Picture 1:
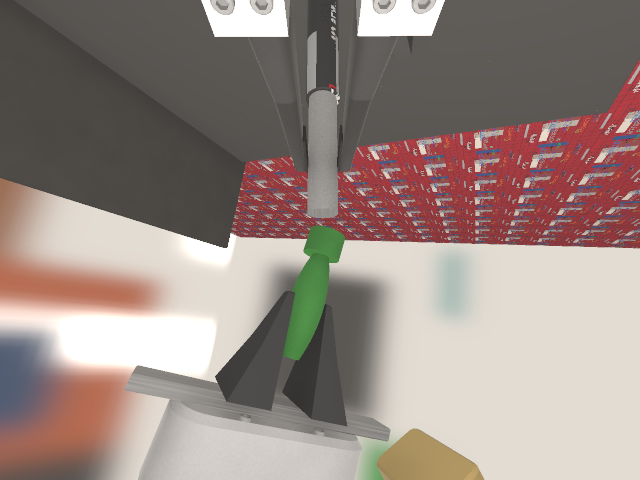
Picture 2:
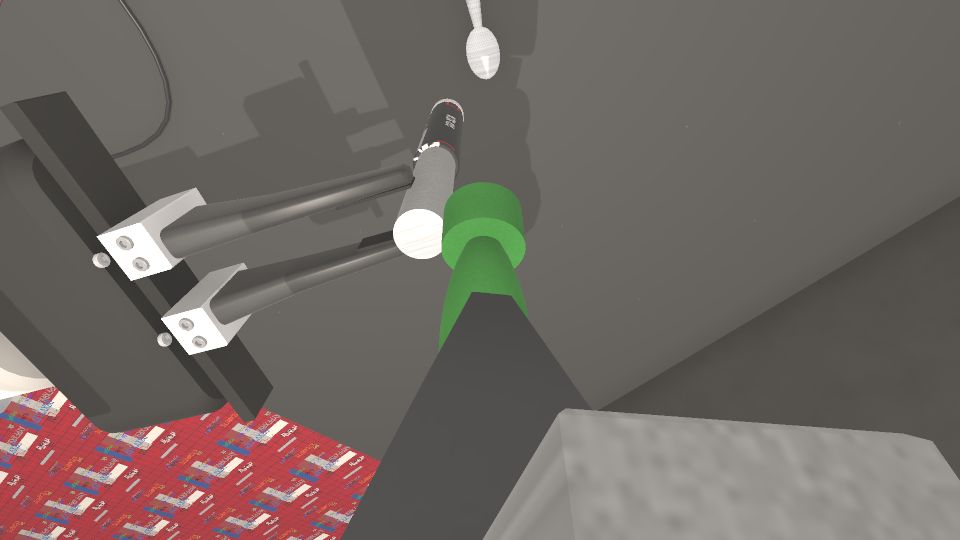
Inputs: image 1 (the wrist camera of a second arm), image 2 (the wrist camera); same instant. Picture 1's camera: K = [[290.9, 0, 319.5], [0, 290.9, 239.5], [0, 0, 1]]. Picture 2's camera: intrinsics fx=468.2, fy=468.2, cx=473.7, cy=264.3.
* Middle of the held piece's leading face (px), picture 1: (327, 233)
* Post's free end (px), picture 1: (322, 213)
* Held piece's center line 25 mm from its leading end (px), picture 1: (314, 275)
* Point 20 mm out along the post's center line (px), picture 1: (322, 252)
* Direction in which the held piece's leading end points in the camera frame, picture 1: [0.28, -0.91, 0.32]
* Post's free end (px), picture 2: (420, 234)
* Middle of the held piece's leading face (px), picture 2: (482, 213)
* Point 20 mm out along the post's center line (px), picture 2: (413, 269)
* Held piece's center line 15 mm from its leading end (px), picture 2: (483, 253)
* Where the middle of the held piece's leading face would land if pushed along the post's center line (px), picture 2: (482, 205)
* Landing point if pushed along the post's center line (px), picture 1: (327, 224)

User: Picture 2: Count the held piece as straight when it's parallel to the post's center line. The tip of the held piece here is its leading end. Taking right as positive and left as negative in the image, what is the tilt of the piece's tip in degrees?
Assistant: -2°

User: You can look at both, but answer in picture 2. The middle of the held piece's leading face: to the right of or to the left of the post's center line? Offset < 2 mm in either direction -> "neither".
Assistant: Right

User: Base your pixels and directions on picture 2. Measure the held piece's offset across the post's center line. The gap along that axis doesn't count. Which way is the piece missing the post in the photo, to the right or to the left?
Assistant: It's missing it to the right.

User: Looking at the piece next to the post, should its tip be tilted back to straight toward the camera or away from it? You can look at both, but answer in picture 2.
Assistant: Its tip should be tilted back away from the camera.

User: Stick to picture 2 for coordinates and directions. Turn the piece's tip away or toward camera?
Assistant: away

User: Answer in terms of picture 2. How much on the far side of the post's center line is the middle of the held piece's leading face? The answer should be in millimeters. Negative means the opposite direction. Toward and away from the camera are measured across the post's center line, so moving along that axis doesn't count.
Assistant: -10.4

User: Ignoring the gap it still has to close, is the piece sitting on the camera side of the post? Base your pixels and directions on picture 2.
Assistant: Yes

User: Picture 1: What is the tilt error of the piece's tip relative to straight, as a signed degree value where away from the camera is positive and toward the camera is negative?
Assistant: +6°
